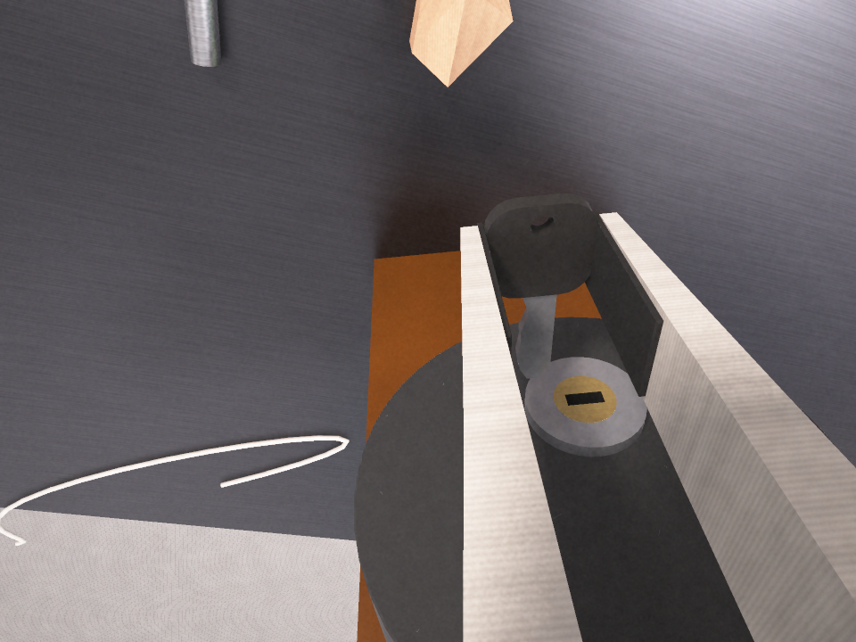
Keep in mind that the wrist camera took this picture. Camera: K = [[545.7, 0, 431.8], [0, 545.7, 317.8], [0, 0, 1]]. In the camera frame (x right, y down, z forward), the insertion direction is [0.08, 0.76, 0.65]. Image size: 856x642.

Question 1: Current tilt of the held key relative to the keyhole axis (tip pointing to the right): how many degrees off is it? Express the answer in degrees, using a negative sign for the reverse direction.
0
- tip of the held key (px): (530, 373)
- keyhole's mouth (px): (584, 398)
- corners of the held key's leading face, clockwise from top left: (524, 370), (534, 369), (537, 377), (526, 378)
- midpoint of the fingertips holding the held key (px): (535, 251)
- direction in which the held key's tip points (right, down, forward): [0.07, 0.75, 0.65]
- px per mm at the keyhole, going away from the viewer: 3.5
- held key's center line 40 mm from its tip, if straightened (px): (540, 205)
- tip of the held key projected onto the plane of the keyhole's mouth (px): (529, 394)
